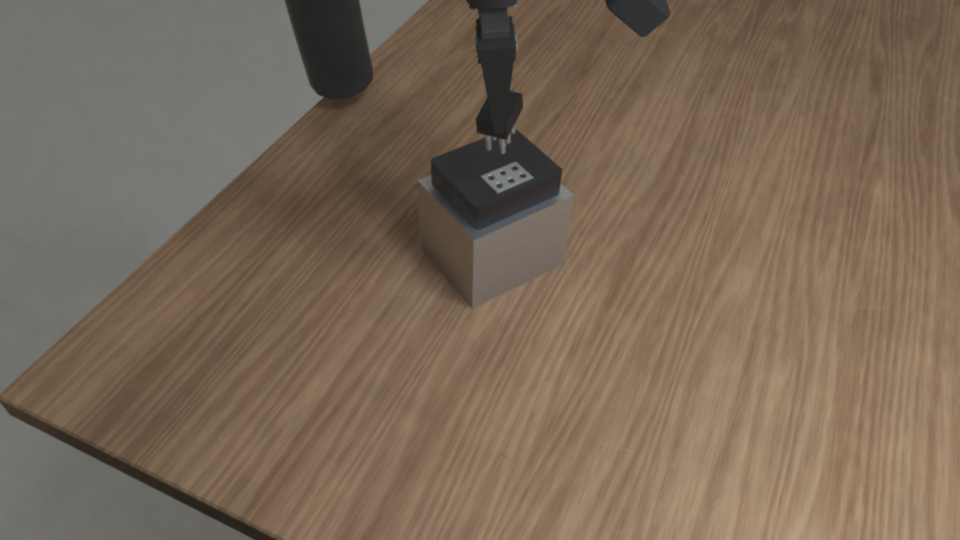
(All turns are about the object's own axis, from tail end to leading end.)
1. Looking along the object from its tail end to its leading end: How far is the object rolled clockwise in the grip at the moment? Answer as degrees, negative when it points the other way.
+25
